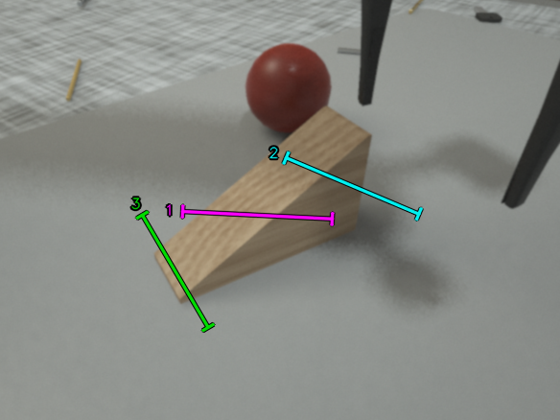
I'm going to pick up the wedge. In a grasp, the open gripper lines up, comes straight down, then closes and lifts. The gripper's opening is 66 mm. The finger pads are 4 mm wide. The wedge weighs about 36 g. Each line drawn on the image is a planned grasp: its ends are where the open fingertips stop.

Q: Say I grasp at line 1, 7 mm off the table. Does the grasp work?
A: No.
